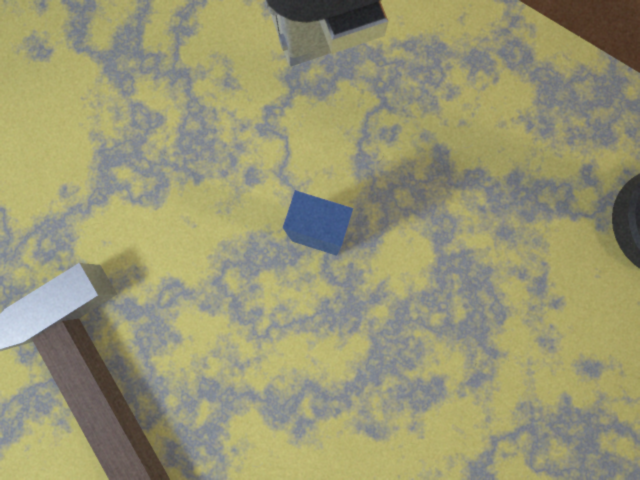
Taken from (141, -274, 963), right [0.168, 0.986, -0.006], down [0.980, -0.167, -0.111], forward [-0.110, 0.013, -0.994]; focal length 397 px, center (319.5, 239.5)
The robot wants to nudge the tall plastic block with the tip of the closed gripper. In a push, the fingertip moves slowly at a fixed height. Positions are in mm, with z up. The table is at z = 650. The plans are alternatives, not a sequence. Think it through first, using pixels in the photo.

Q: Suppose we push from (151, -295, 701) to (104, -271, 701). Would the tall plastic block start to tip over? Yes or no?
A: Center of mass: (318, 227)
Path: (292, 305) to (316, 228)
The push is 51 mm up, and the edge of the base is 12 mm past the center of mass.
Tipping takes table friction over about 0.2, and most tables have more.
Answer: Yes

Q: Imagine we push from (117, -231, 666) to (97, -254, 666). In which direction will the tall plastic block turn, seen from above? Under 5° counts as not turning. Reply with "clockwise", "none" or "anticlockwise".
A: Center of mass: (318, 227)
Path: (373, 242) to (338, 222)
Looking along the push, its line passes 13 mm right of the center of mass.
Pushing on the right turns it counterclockwise.
Answer: anticlockwise
